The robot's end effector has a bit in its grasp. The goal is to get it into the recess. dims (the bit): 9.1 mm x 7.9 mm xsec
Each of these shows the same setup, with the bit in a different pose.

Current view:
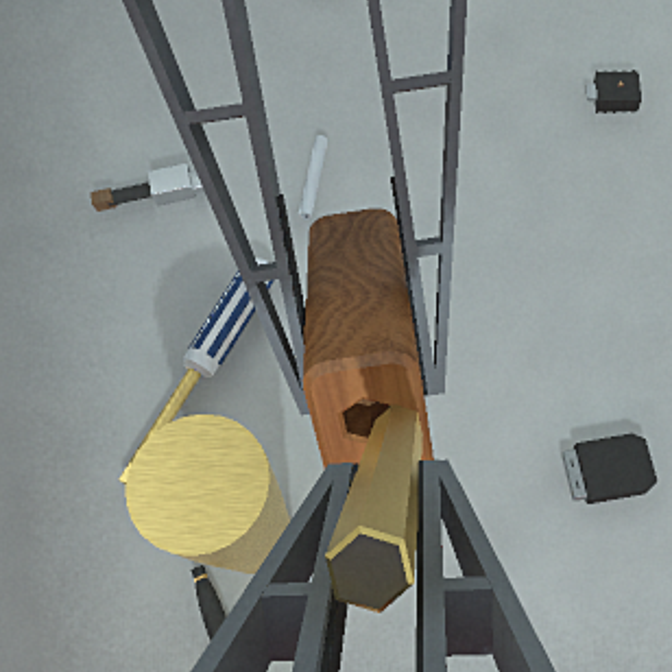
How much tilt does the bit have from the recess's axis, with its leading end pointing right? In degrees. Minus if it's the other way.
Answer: 4

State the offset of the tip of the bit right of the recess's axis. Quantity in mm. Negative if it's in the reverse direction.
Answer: 5.7

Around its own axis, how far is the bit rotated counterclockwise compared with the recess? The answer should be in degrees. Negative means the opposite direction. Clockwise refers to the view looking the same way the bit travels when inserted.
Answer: 4

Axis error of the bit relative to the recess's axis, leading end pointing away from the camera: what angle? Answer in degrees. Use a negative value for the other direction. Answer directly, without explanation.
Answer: 29
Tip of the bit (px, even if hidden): (399, 427)
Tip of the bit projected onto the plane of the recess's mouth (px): (398, 420)
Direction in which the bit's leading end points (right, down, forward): [0.02, -0.12, 0.99]

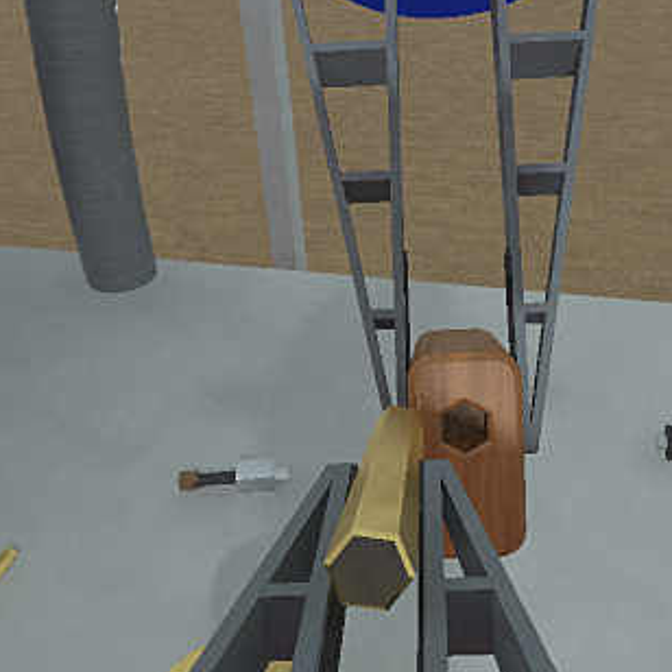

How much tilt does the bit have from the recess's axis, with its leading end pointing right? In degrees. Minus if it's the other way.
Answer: 0

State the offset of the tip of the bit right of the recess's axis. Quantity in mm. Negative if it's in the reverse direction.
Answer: -12.2

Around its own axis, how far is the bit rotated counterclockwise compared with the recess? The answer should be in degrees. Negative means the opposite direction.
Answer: 20

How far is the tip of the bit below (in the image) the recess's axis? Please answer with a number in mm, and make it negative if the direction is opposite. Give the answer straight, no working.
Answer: -0.5

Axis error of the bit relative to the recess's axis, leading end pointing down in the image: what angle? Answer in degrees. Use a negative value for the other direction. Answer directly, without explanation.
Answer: 0
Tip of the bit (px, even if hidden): (399, 427)
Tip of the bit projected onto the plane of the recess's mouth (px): (399, 426)
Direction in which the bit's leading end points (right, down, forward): [0.02, -0.12, 0.99]

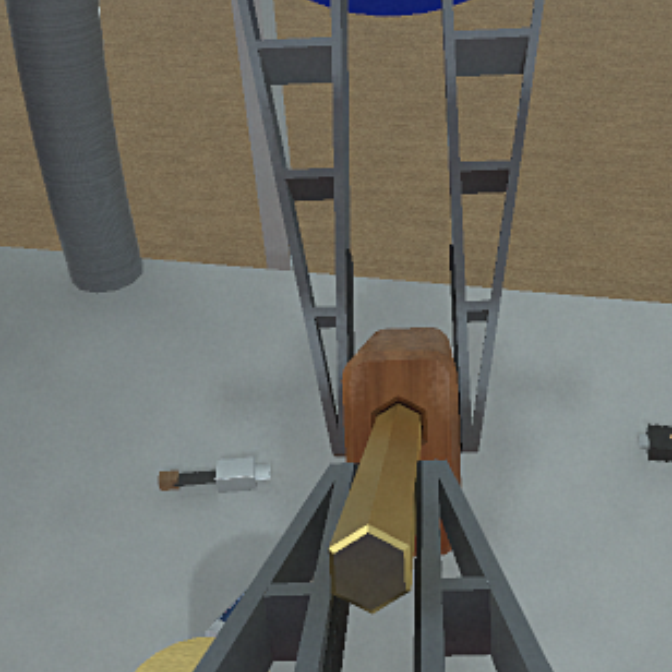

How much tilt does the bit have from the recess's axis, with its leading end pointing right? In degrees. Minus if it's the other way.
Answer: 0

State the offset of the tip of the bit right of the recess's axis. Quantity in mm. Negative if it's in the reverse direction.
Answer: 0.0

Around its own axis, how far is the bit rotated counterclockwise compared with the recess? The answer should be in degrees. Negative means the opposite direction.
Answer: 0

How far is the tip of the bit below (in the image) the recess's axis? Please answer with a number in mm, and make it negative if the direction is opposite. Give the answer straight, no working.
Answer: 0.0

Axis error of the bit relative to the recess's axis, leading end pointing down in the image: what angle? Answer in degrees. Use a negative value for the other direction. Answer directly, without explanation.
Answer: 0
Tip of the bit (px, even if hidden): (399, 427)
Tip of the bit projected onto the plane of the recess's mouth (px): (399, 427)
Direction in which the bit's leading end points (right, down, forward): [0.02, -0.12, 0.99]

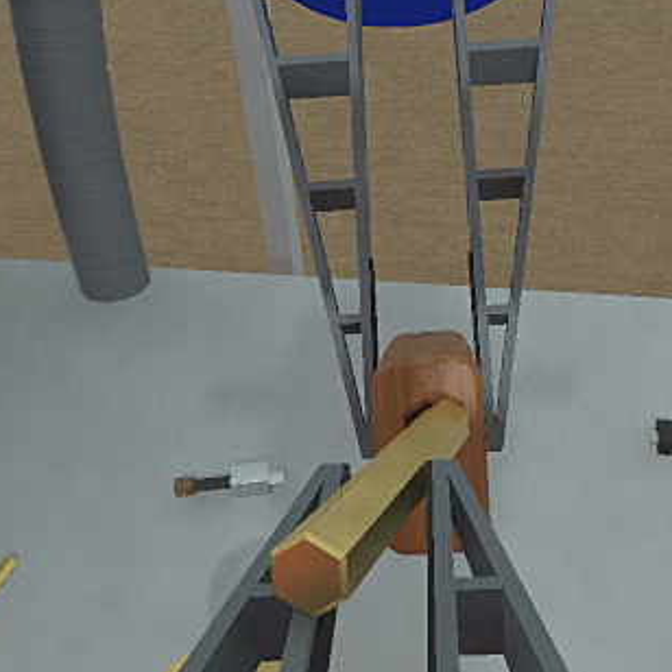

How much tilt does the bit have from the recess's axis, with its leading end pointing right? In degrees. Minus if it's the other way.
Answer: 12

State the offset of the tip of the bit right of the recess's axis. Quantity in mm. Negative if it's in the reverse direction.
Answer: 3.6

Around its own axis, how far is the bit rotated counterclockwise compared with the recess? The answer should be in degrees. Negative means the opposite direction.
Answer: -1

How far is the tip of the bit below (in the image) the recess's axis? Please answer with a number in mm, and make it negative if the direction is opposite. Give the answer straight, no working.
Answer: -2.4

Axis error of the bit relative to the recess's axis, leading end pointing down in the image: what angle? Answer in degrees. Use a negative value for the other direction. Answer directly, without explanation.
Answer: -1
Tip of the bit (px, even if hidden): (447, 422)
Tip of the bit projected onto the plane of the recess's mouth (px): (446, 416)
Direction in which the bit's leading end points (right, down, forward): [0.22, -0.14, 0.97]

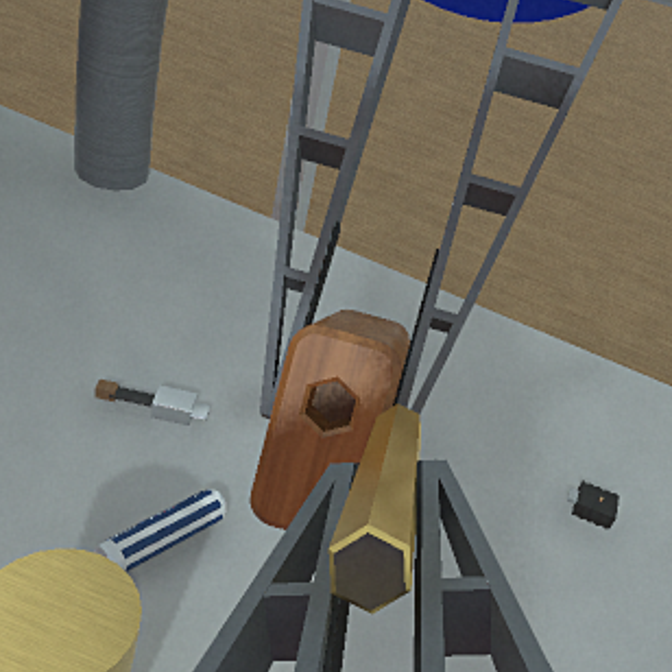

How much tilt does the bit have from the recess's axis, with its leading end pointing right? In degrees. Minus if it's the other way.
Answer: 0

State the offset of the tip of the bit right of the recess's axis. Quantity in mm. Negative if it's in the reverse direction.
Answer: 12.8

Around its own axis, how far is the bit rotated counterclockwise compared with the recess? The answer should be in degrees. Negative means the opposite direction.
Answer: 18

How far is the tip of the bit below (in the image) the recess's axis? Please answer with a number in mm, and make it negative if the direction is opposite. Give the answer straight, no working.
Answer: 3.7

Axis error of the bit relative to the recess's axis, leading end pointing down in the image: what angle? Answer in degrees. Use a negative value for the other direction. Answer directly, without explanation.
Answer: 0
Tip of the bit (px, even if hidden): (399, 427)
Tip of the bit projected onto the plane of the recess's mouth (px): (399, 427)
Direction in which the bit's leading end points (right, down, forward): [0.02, -0.12, 0.99]

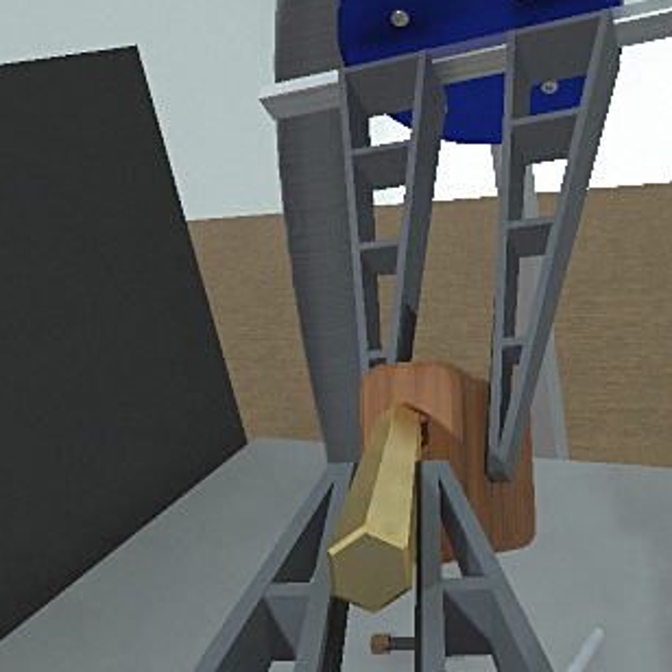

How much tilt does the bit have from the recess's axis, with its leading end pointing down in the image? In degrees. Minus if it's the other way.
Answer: -11

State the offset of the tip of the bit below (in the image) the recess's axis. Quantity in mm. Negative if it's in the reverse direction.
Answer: -0.5

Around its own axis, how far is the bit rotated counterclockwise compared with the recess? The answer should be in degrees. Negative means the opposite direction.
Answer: 1

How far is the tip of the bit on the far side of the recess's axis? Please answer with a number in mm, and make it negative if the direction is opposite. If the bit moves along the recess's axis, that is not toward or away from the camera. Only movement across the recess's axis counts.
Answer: -2.1

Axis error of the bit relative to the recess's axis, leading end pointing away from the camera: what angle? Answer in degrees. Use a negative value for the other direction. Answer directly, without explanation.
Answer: 23
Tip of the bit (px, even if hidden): (399, 427)
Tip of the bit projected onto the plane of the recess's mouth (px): (416, 431)
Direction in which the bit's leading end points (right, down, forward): [0.02, -0.12, 0.99]
